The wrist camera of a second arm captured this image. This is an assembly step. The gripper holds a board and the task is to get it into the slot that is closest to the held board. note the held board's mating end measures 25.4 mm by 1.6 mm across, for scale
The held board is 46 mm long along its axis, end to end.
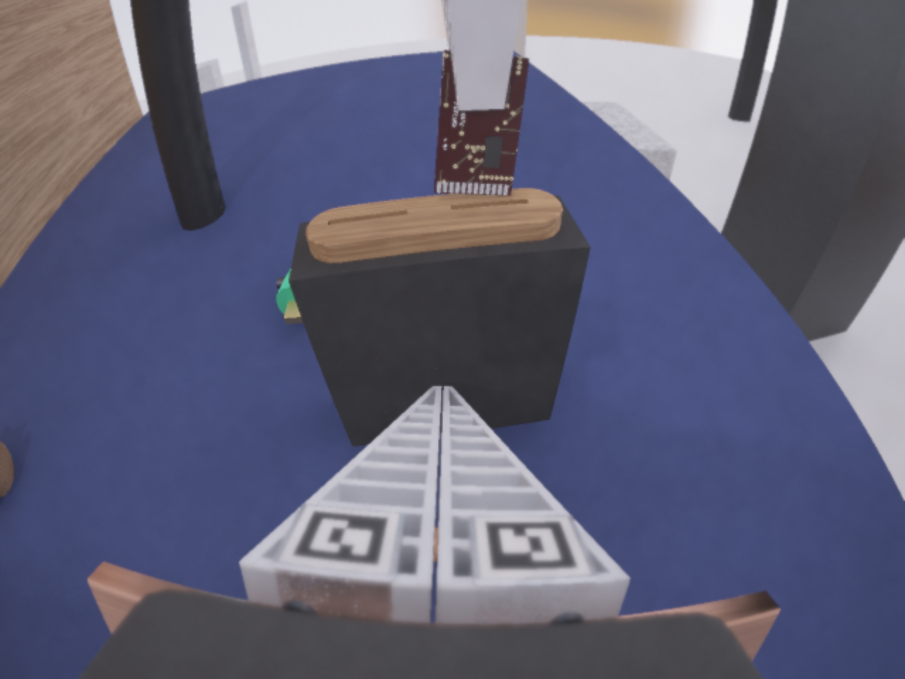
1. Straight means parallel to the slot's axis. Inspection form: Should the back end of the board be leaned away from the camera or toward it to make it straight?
The back end should be leaned 9.7° toward the camera.
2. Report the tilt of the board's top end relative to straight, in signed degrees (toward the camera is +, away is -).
-9.7°
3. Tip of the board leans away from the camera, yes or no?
No
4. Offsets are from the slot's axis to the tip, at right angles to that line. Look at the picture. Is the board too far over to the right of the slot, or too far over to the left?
left
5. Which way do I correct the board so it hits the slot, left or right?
right
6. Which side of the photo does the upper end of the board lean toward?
The right.
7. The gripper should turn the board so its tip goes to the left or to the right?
So the tip goes to the right.
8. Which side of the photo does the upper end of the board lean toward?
The right.
